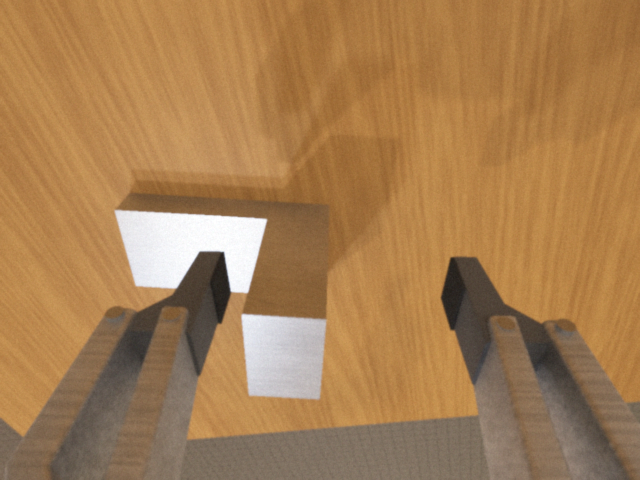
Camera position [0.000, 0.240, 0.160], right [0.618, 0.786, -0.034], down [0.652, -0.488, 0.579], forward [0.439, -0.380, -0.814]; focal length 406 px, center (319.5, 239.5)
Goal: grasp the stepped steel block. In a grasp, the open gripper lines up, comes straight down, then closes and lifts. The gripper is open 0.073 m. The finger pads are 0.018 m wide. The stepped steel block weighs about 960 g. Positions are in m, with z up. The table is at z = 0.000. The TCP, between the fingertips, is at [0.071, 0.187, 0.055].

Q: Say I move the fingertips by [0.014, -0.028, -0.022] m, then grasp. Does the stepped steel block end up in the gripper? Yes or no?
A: Yes

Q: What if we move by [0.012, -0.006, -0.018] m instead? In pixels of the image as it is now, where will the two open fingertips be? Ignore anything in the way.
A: [250, 268] and [437, 273]
